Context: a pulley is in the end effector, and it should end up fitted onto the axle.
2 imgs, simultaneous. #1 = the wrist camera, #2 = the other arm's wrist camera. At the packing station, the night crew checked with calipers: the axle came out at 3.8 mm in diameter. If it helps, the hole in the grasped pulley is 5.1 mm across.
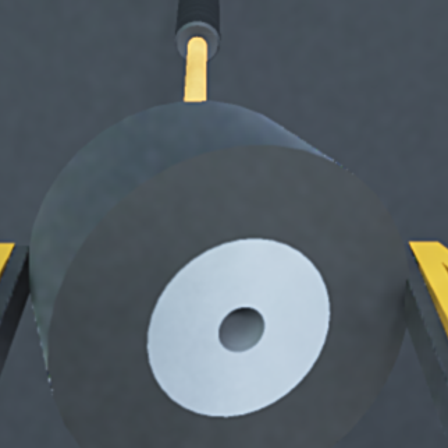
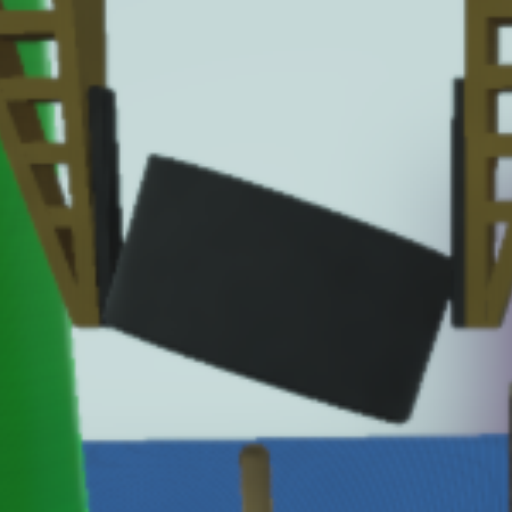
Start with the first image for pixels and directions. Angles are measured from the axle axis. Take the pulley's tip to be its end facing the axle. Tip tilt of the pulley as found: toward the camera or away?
As found, the tip is tilted 14° away from the camera.
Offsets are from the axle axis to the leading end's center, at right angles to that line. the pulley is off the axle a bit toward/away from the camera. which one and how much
toward, 3 mm
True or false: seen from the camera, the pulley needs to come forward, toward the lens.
False
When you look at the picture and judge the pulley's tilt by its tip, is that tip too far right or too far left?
The tip is too far left.
